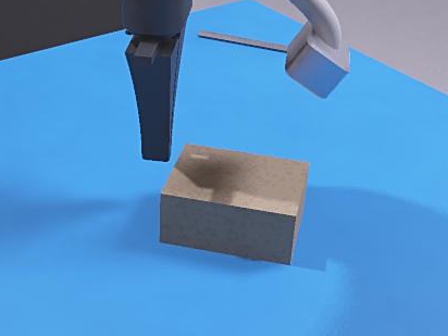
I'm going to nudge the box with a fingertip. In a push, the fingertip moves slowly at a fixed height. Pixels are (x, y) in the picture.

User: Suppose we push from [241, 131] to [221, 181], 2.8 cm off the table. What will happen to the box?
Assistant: It slides, and turns counterclockwise by about 10° (seen from above).

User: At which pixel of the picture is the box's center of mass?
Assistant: [235, 201]

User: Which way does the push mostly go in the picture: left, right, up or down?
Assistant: down
